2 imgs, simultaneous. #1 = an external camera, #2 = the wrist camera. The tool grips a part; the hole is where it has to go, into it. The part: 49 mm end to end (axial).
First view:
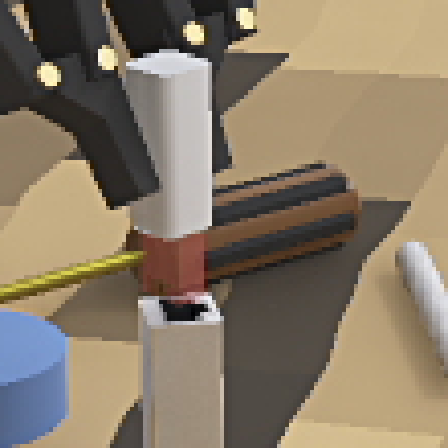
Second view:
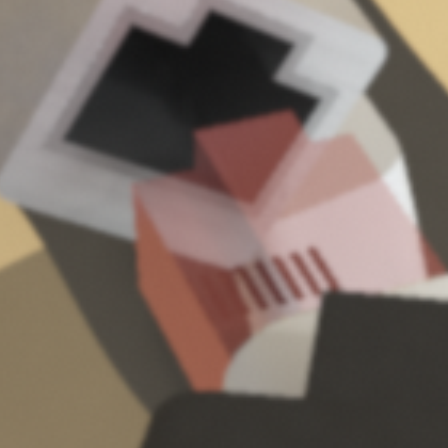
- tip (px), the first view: [172, 295]
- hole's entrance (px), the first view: [179, 309]
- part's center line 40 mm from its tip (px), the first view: [168, 108]
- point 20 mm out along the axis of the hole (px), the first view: [177, 218]
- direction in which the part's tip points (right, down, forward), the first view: [0.03, 0.93, 0.37]
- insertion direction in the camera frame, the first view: [0.03, 0.93, 0.37]
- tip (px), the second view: [243, 207]
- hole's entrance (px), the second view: [195, 118]
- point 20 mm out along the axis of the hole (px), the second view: [351, 373]
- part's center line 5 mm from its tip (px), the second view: [280, 268]
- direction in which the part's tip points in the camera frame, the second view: [-0.44, -0.71, 0.55]
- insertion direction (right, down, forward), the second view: [-0.44, -0.71, 0.55]
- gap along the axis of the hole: 4.2 mm
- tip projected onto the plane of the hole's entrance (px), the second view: [213, 158]
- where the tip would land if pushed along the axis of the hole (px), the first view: [173, 314]
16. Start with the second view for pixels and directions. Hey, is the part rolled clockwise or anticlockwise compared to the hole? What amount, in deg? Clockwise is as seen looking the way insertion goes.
anticlockwise, 34.5 deg
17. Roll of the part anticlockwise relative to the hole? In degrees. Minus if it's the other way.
34.5
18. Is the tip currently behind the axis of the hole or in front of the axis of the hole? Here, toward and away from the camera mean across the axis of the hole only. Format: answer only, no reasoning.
behind
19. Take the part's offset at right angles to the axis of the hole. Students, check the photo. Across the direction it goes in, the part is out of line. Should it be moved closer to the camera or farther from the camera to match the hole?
Closer
